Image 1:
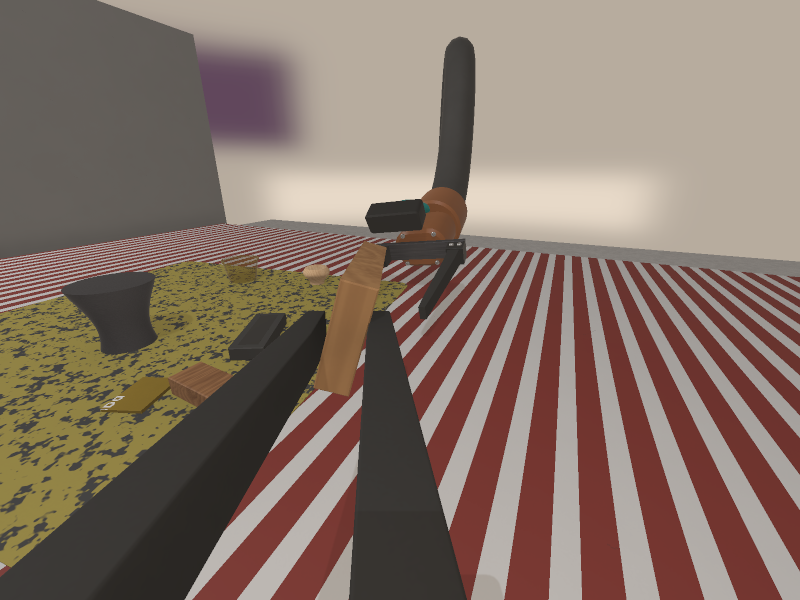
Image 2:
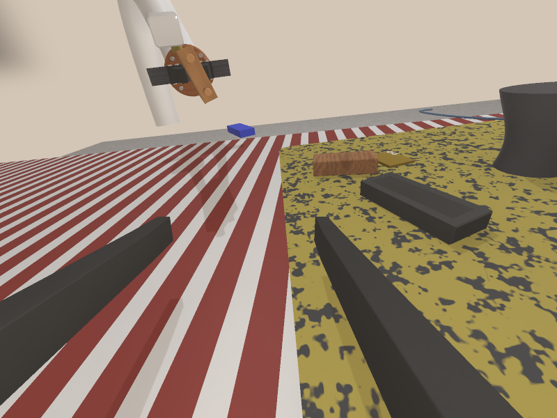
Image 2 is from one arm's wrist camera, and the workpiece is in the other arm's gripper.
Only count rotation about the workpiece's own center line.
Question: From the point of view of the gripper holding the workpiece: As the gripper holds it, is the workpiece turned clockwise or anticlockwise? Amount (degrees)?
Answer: 16° clockwise
